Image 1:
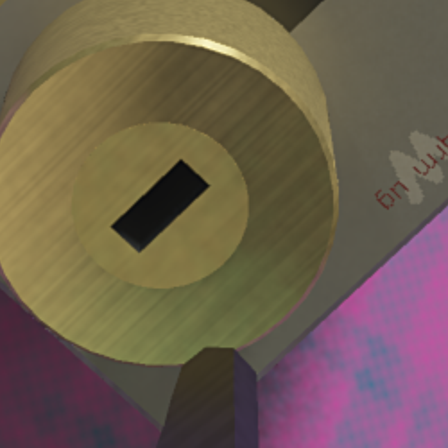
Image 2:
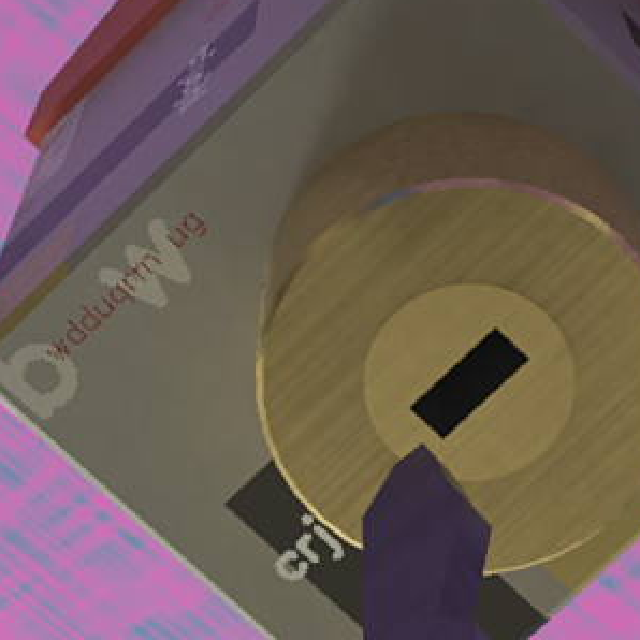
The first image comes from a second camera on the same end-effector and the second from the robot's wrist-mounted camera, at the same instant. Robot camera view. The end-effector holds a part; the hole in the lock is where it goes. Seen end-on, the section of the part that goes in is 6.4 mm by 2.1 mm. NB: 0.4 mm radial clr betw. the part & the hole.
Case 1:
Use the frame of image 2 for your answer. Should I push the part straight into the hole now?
Not yet. Twist the part 5 degrees counterclockwise, as seen from its back end. Move the part 3.0 mm right and 3.5 mm to the far side. Then guide it straight in.
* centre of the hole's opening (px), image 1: [160, 206]
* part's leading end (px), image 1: [205, 367]
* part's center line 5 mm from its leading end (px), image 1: [204, 408]
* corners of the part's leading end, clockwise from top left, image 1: [182, 365], [205, 346], [228, 370], [204, 388]
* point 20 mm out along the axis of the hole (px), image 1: [149, 341]
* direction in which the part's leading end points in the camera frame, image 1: [0.00, -0.22, 0.98]
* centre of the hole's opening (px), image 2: [469, 383]
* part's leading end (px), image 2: [421, 467]
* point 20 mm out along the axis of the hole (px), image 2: [488, 550]
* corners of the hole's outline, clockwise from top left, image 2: [408, 407], [495, 326], [530, 358], [443, 439]
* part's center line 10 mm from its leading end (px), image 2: [428, 564]
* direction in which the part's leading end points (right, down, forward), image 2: [0.00, -0.22, 0.98]
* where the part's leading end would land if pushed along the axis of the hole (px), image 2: [413, 332]
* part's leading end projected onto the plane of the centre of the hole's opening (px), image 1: [207, 248]
